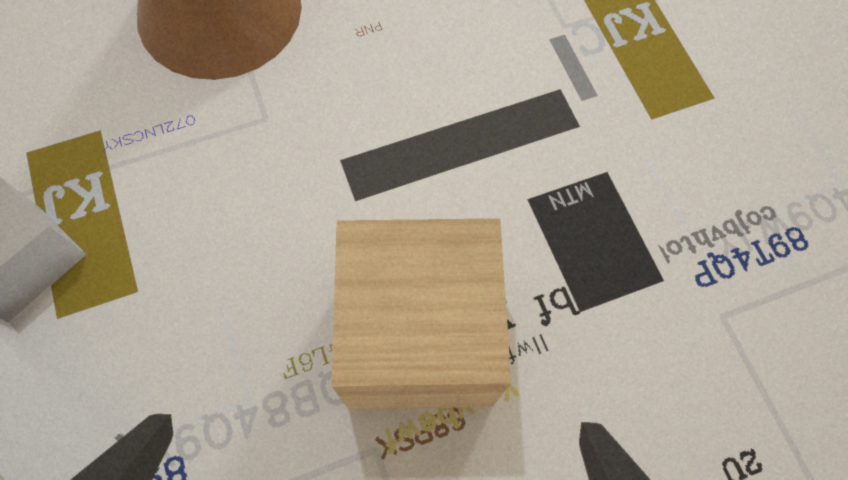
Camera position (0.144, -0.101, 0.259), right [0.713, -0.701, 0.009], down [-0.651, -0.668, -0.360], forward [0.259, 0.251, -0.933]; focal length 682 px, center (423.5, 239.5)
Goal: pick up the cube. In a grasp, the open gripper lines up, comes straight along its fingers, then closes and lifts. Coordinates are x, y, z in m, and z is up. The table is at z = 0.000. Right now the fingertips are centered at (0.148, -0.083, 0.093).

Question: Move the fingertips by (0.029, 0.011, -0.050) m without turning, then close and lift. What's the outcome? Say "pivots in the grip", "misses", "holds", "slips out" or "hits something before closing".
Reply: holds

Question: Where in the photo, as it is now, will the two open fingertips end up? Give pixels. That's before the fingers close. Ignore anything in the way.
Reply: (277, 351) and (578, 357)
